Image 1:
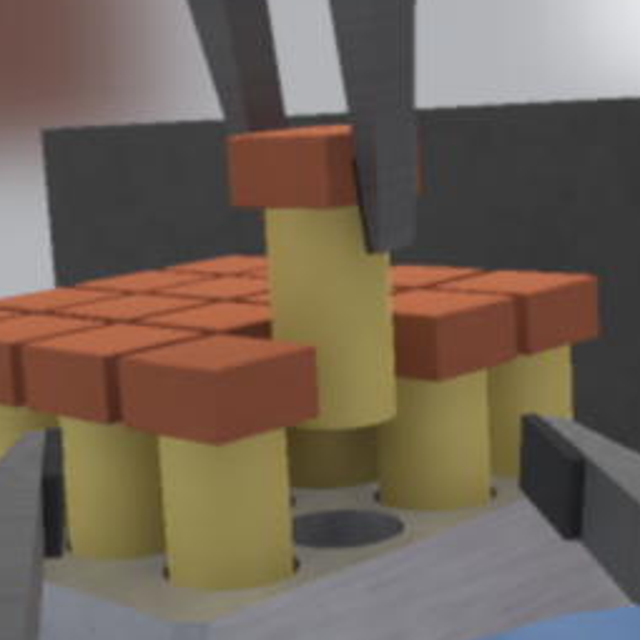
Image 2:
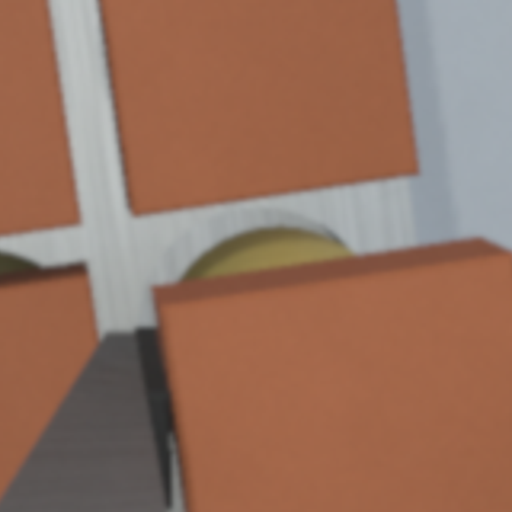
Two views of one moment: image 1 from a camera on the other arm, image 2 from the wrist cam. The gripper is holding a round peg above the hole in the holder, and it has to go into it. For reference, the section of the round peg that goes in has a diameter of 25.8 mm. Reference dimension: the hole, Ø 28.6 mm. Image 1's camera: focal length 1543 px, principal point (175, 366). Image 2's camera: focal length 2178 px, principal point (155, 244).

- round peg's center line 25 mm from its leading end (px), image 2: (306, 383)
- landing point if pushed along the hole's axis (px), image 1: (342, 526)
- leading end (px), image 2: (278, 346)
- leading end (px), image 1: (336, 415)
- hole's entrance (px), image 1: (339, 528)
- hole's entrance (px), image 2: (257, 327)
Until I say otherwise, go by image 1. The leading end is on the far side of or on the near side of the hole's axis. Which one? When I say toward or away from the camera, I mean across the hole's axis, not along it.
far side
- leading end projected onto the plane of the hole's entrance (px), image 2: (254, 316)
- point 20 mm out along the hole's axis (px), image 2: (276, 351)
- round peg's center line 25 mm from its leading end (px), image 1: (330, 302)
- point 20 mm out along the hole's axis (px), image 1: (334, 440)
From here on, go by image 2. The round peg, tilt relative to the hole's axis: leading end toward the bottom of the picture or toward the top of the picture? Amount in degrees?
0°
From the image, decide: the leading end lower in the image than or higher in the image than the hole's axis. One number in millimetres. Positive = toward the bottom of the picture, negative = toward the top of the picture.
-1.3
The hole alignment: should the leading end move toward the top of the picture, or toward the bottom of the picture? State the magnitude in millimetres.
down, 1.3 mm
